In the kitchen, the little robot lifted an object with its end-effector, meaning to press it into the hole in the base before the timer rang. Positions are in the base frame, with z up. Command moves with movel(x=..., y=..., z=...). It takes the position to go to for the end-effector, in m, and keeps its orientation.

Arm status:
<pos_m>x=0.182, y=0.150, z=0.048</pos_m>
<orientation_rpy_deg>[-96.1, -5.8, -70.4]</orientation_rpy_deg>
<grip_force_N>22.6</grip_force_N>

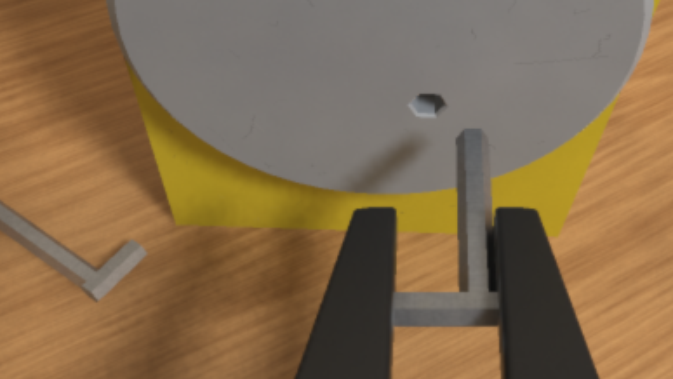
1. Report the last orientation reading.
[-96.1, -5.8, -70.4]
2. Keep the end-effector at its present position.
movel(x=0.182, y=0.150, z=0.048)
